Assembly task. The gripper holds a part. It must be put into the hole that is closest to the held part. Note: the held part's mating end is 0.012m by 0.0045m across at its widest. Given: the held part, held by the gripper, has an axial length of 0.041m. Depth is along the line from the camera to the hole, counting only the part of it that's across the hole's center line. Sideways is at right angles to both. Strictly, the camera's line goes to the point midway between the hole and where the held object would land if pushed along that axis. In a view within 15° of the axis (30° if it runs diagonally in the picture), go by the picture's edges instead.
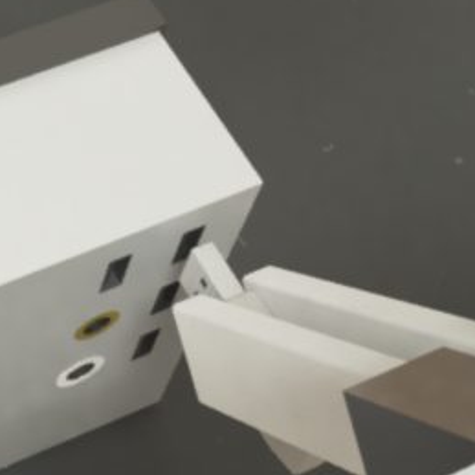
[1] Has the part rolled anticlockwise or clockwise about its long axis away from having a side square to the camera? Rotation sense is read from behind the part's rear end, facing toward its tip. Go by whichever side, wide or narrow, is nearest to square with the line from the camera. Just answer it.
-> clockwise
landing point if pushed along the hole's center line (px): (185, 245)

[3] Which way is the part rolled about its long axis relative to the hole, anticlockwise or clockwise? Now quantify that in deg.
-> 0°
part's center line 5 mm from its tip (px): (208, 282)

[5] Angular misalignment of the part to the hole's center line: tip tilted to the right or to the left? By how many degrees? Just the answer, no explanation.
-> 0°
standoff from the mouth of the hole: 3 mm
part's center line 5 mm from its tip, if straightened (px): (208, 282)
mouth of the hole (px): (188, 245)
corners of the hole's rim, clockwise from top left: (183, 233), (206, 224), (192, 256), (170, 265)
